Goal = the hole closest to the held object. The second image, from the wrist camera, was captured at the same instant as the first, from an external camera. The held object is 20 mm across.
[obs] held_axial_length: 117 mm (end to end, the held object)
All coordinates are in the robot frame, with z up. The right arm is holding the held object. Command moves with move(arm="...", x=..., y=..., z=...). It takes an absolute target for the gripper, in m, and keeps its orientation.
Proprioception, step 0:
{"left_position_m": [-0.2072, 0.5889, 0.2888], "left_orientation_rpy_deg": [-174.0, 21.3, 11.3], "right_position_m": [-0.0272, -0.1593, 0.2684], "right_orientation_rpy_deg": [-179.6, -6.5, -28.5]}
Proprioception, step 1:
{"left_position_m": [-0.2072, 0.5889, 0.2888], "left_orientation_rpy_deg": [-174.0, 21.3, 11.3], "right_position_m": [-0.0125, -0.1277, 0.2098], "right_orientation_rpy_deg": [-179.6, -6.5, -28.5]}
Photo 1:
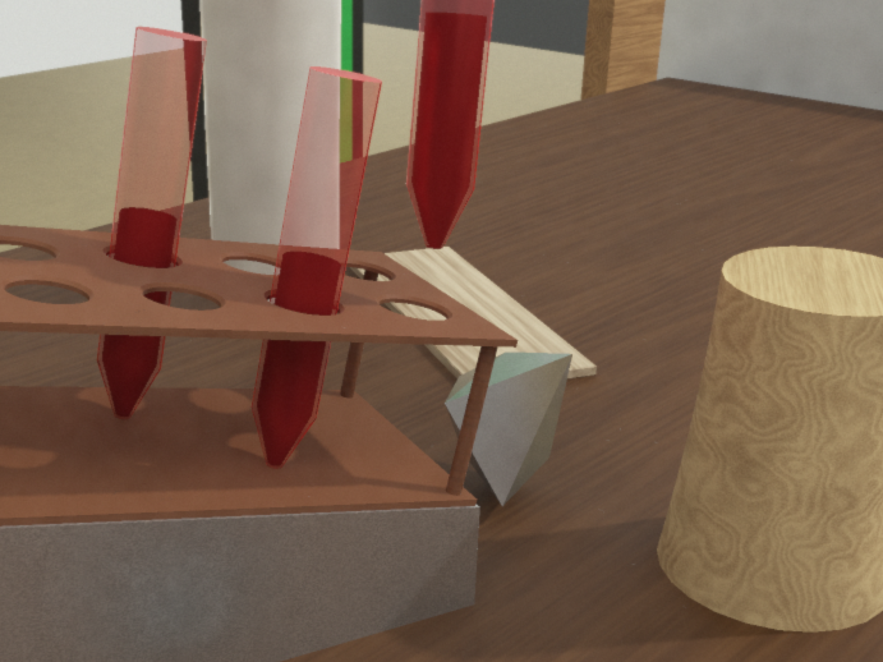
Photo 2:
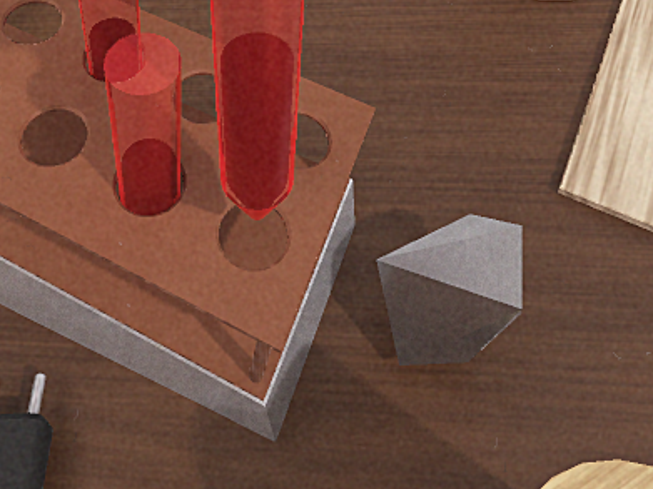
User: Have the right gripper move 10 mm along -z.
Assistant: move(arm="right", x=-0.0125, y=-0.1277, z=0.1998)
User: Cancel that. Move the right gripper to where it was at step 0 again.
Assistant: move(arm="right", x=-0.0272, y=-0.1593, z=0.2684)
